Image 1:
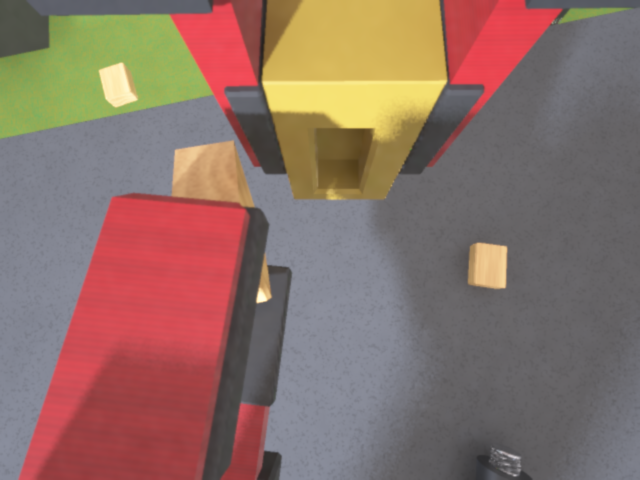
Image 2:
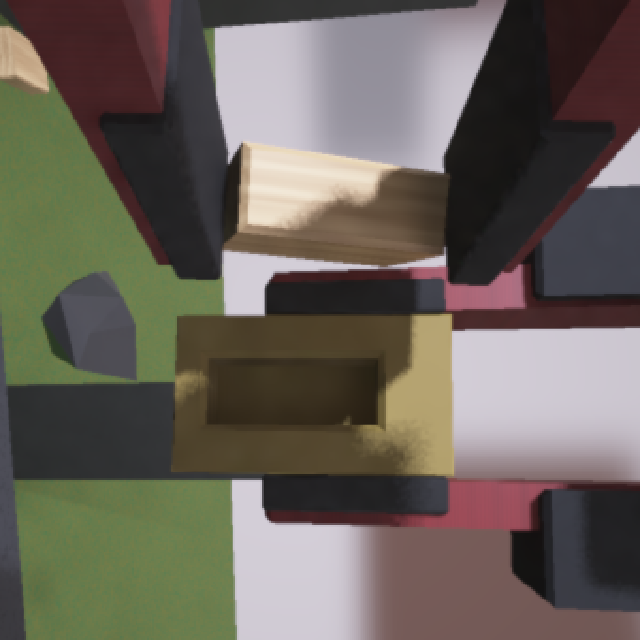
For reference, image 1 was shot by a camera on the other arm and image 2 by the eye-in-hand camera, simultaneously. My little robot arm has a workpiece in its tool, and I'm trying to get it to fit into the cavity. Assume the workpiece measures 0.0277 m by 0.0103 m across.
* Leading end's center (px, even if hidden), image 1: x=226, y=194
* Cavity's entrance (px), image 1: x=340, y=168
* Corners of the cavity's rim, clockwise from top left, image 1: x=313, y=131, x=376, y=131, x=358, y=192, x=317, y=192
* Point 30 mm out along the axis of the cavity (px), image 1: x=341, y=301
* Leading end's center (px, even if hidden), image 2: x=304, y=226
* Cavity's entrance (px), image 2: x=291, y=390
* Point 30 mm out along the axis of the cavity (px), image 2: x=269, y=358
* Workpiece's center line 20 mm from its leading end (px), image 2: x=351, y=201
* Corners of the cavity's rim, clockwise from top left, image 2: x=206, y=356, x=378, y=356, x=378, y=425, x=204, y=423
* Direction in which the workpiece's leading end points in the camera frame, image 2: [-0.28, -0.14, 0.95]
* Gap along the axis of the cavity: 7.6 mm
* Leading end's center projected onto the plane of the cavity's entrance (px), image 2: x=307, y=244
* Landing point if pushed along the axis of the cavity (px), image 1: x=229, y=163
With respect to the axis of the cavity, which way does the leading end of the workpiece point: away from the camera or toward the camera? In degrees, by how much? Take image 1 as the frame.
Away, 23°
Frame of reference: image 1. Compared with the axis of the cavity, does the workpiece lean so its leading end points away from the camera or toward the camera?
Away
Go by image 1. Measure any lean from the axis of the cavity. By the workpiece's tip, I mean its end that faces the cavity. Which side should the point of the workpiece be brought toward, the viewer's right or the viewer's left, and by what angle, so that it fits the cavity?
The viewer's right, 10°
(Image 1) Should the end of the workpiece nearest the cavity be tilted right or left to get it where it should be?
right
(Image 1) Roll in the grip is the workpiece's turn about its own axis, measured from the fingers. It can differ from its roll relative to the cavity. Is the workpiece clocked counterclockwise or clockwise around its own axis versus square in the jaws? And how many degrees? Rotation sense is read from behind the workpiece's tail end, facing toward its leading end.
Clockwise, 3°
